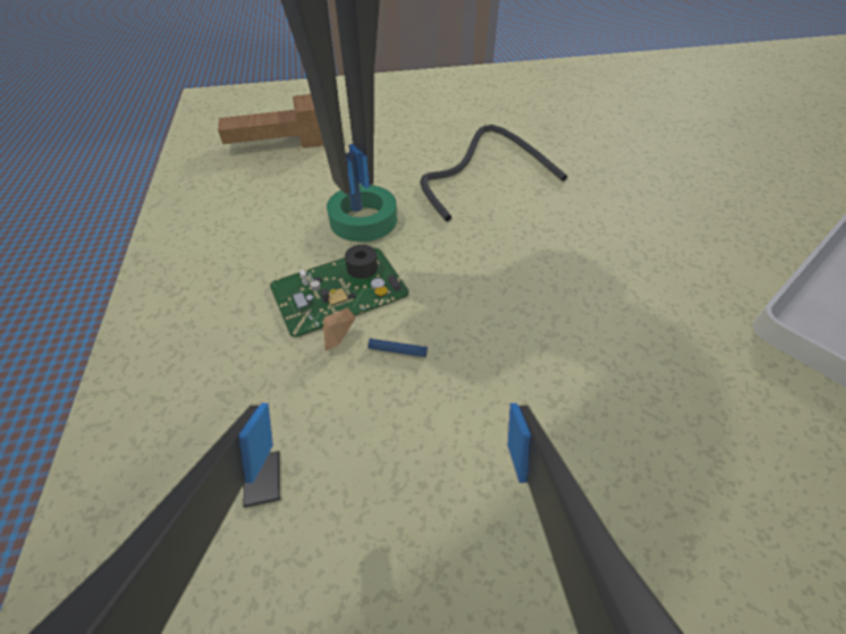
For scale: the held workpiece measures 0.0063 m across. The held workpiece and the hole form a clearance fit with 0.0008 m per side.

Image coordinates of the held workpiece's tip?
[357, 208]

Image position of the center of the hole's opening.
[360, 254]

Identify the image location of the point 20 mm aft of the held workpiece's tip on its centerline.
[352, 177]

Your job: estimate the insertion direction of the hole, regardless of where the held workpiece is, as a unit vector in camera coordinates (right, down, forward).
[0.00, 0.67, 0.75]

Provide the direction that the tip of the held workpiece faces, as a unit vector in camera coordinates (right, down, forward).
[0.01, 0.67, 0.74]

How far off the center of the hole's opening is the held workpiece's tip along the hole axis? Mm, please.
37.4 mm

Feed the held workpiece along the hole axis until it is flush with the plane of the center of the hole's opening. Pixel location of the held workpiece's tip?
[363, 258]

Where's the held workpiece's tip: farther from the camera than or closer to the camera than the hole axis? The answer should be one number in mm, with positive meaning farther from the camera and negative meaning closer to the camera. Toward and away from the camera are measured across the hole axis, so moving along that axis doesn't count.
-4.3

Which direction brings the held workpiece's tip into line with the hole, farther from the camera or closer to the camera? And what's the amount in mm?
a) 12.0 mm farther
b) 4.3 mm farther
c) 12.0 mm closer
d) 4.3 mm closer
b
